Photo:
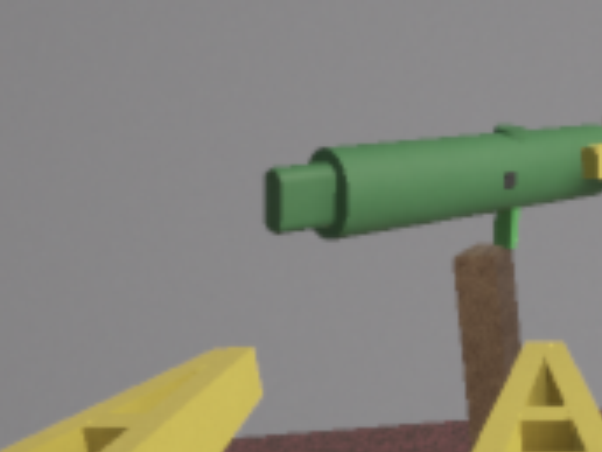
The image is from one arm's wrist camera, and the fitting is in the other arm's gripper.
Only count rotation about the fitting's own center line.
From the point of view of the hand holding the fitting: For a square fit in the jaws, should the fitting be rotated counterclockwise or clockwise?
Clockwise

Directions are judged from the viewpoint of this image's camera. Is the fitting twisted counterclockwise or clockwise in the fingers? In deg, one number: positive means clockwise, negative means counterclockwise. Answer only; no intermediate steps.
+13

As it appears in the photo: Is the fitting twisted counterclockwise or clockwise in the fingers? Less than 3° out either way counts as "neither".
Clockwise

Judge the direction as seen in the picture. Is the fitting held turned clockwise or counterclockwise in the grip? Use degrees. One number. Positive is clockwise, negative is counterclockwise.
+13
